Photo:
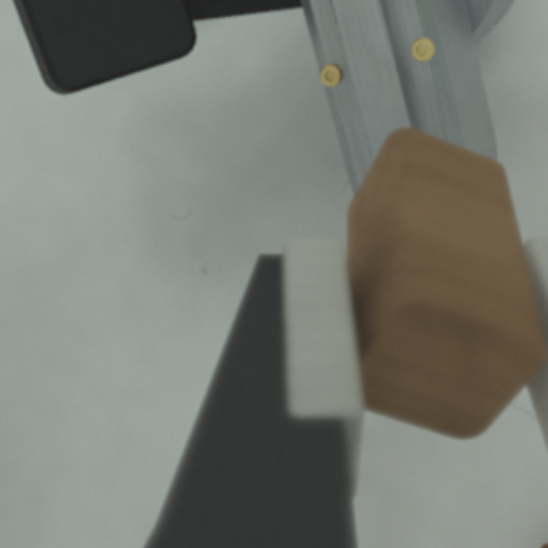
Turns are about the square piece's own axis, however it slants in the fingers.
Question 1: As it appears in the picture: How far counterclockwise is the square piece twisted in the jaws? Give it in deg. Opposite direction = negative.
-21

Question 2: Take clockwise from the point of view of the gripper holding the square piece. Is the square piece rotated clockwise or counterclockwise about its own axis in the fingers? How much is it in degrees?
clockwise, 21°
